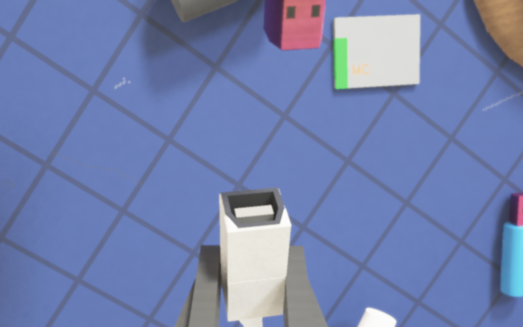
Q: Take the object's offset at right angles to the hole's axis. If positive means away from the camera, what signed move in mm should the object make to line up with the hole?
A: -7.0 mm
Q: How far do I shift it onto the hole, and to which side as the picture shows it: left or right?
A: 4.9 mm to the left
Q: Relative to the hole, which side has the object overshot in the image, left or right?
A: Right
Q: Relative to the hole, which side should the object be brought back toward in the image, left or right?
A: Left
